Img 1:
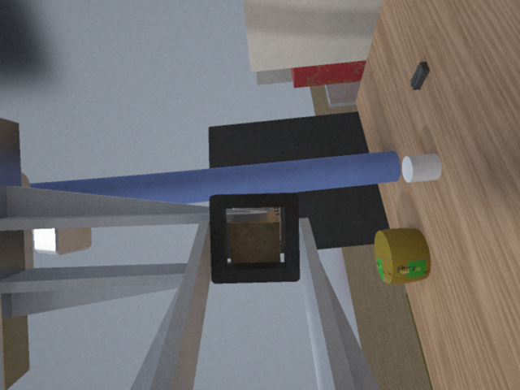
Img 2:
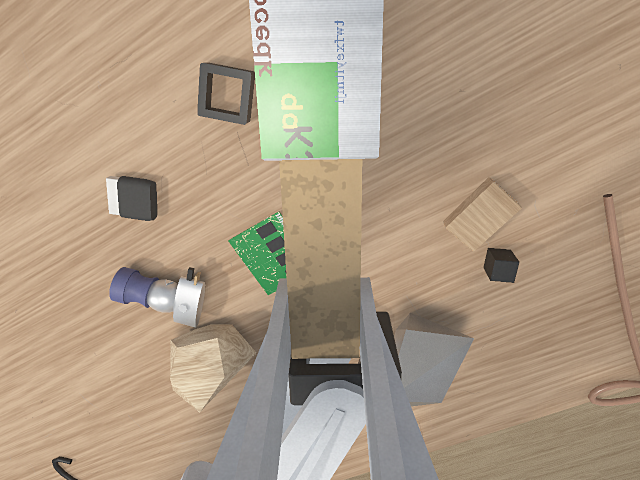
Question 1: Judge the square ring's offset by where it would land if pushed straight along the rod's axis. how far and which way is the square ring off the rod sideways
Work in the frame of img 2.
5.9 mm right
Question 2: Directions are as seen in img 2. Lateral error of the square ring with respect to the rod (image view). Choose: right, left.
Right
